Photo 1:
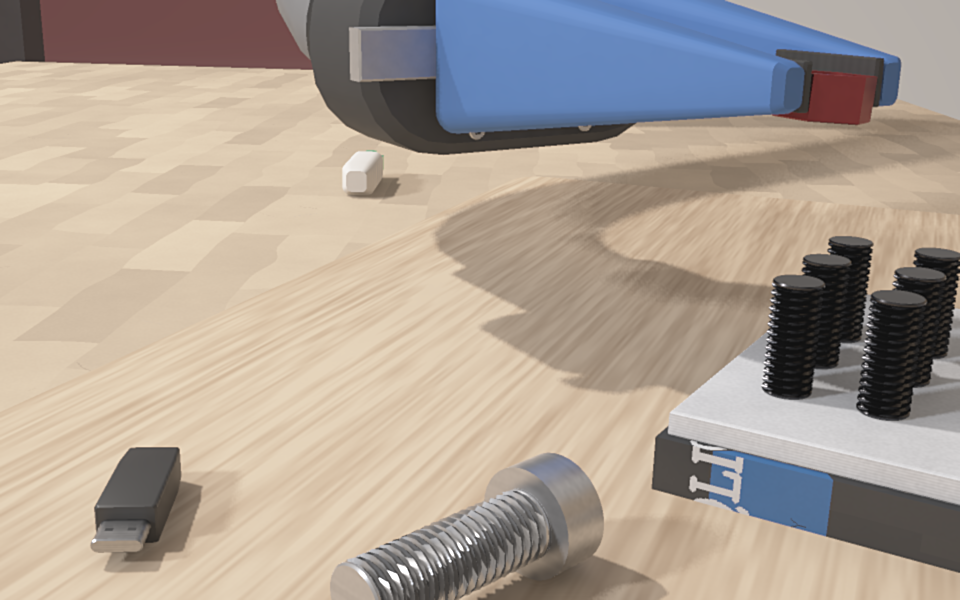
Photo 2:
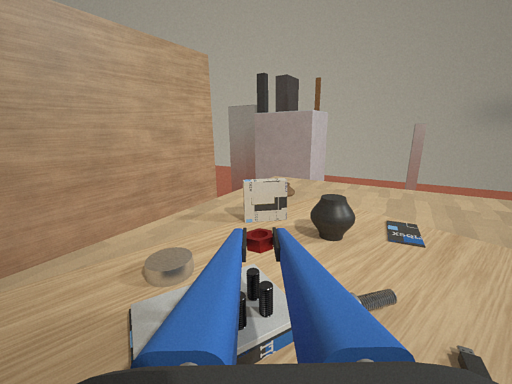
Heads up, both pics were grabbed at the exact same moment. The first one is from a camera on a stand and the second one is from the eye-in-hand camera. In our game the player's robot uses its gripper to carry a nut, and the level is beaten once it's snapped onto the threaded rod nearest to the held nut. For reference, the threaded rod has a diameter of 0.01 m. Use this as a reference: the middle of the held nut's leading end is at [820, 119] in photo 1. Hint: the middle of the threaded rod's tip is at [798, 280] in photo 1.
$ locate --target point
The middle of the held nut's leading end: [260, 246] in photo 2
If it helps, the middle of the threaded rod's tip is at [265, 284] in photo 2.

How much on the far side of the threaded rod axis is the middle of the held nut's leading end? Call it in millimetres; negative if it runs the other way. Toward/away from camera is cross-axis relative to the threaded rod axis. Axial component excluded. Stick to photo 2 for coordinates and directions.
-2
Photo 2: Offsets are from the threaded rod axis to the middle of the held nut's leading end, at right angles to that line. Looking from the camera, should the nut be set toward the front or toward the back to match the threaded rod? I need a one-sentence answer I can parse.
It should be set toward the back.
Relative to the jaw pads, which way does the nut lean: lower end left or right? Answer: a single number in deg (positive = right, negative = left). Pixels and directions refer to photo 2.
3.8
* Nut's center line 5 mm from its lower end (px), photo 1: [824, 92]
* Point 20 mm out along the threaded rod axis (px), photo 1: [810, 177]
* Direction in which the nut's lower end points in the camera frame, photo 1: [-0.07, 0.96, 0.26]
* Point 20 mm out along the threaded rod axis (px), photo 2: [265, 258]
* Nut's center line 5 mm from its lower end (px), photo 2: [259, 239]
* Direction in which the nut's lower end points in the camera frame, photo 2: [0.07, 0.96, 0.26]
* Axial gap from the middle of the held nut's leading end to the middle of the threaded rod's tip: 30 mm
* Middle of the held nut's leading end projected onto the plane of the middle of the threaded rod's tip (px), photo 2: [260, 287]
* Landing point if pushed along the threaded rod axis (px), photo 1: [803, 275]
